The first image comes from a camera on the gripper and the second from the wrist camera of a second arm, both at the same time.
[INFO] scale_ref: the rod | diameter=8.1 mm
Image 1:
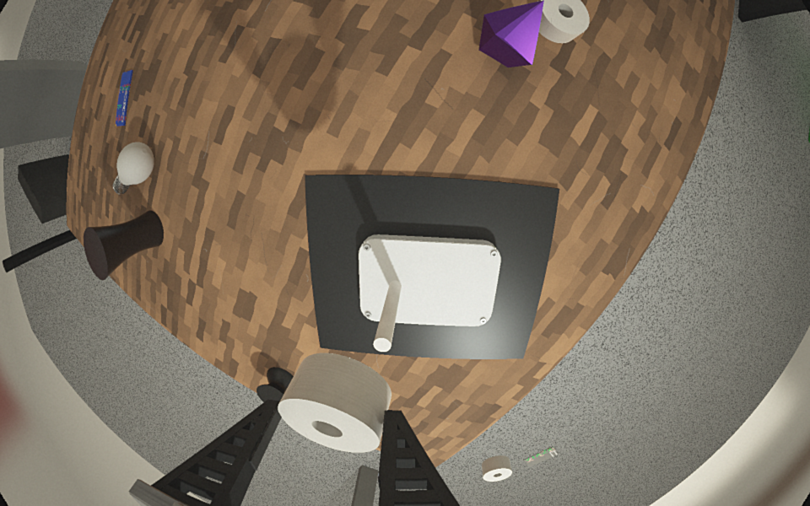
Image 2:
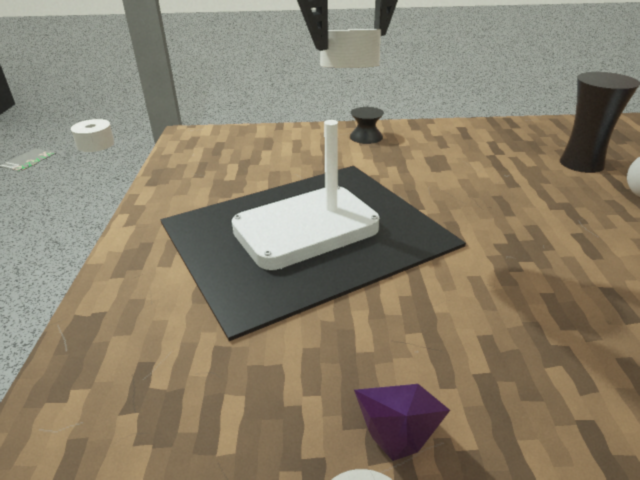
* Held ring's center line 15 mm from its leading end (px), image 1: [330, 419]

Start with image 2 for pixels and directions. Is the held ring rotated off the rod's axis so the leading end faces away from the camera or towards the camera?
Towards
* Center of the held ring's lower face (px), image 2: [350, 65]
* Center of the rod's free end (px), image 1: [382, 345]
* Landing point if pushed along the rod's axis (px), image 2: [349, 123]
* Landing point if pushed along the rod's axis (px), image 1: [362, 330]
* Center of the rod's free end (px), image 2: [331, 122]
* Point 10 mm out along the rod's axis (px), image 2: [330, 106]

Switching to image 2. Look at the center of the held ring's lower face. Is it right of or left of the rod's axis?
Right

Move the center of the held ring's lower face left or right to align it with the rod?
Left
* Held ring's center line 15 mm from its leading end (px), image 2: [350, 37]
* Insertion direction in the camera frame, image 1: [0.07, -0.33, 0.94]
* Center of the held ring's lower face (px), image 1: [344, 384]
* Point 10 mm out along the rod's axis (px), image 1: [379, 358]
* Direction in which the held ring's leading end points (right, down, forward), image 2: [0.01, 0.91, 0.40]

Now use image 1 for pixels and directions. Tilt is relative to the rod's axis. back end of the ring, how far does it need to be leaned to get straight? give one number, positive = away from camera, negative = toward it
-11°

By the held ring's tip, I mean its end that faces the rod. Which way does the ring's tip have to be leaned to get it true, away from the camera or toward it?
Away
